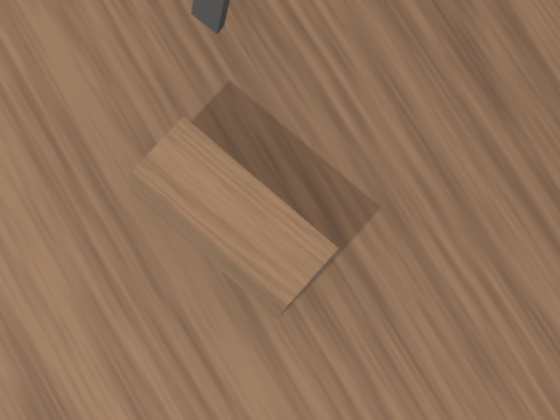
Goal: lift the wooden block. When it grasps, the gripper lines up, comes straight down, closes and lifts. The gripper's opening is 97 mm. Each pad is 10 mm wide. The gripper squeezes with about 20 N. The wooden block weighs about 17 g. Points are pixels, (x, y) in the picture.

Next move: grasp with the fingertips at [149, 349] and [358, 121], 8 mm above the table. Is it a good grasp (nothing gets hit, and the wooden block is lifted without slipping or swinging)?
Yes.
